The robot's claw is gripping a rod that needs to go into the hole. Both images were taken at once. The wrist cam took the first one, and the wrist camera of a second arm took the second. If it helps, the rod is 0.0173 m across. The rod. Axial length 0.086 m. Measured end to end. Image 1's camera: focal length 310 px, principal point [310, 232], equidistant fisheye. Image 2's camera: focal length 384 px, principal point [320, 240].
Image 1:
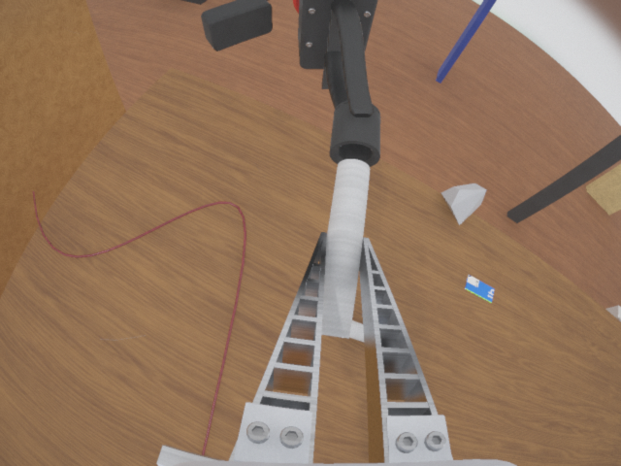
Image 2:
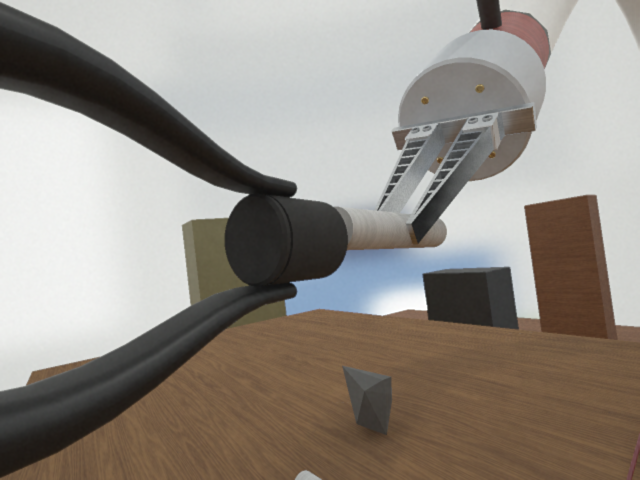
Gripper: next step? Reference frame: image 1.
Swing the rod's tail end 2° right, pivoting on its tip. Move the rod 4.5 mm to the far side. Then push it straight in.

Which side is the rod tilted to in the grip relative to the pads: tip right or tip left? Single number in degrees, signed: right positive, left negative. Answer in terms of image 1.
2
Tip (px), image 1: [353, 168]
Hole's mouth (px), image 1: [354, 155]
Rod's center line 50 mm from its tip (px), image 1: [341, 259]
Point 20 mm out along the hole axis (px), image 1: [352, 187]
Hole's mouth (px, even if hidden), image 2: [316, 240]
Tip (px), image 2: [335, 228]
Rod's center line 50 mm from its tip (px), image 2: [399, 230]
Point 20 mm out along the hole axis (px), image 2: [347, 240]
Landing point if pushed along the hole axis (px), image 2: [317, 227]
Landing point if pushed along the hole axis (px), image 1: [354, 151]
